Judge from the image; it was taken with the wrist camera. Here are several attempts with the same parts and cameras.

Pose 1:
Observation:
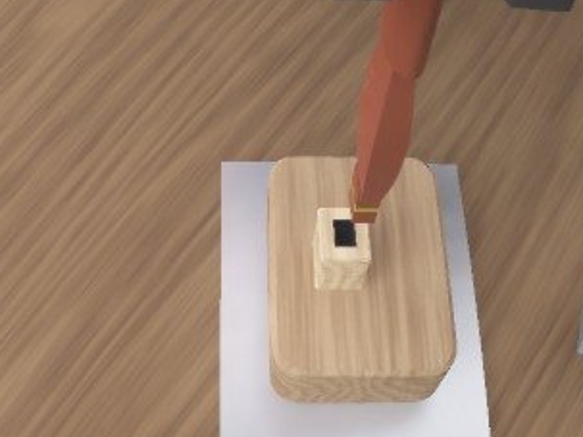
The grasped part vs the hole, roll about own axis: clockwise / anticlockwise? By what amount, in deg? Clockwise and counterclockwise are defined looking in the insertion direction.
anticlockwise, 1°

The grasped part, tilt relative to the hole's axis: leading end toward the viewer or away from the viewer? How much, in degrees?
toward, 2°

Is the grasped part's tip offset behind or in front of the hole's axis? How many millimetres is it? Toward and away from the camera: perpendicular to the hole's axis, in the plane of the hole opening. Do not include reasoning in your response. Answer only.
in front, 4 mm

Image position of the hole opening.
(344, 233)

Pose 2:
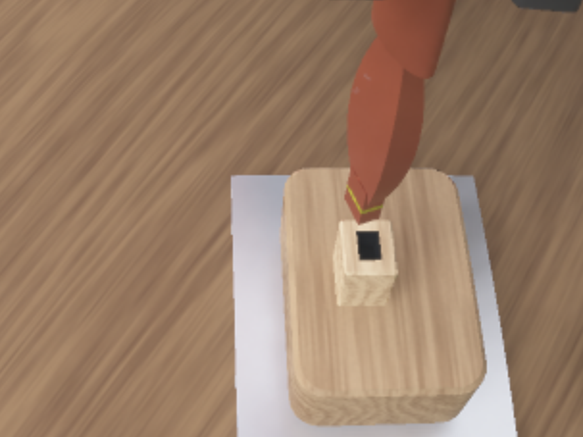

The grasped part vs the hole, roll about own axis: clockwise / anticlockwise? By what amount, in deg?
anticlockwise, 19°

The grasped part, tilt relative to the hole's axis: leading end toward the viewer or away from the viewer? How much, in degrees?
0°

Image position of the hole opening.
(369, 245)
